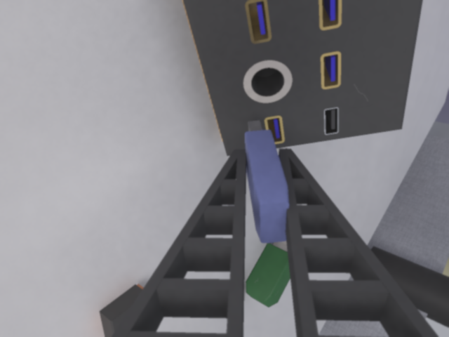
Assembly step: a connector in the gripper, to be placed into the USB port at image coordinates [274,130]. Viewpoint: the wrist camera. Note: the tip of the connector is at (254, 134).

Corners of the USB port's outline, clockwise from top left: (266, 119), (279, 117), (282, 141), (270, 142)
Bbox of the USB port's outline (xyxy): [266, 117, 282, 142]
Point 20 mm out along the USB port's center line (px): (280, 164)
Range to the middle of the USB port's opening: 15.2 cm
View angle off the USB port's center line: 39.5°
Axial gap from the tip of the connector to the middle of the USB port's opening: 7.5 mm
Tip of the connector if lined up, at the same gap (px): (276, 142)
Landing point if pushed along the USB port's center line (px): (253, 122)
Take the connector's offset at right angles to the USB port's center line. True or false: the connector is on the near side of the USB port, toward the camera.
True
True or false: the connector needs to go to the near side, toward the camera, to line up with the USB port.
False
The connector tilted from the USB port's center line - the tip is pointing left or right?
Left
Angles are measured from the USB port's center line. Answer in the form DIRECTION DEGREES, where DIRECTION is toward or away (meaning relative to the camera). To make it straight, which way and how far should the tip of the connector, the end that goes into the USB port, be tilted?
toward 7.9
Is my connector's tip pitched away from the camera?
Yes.
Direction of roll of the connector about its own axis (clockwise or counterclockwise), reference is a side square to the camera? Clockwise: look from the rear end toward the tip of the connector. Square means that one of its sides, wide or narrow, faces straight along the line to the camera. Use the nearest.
Clockwise
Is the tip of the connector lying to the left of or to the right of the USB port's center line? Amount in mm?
8.2 mm left
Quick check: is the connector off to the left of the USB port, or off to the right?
It's off to the left.
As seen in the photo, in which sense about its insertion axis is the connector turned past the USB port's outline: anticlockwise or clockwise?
clockwise
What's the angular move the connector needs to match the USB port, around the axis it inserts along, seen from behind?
8.3 degrees counterclockwise
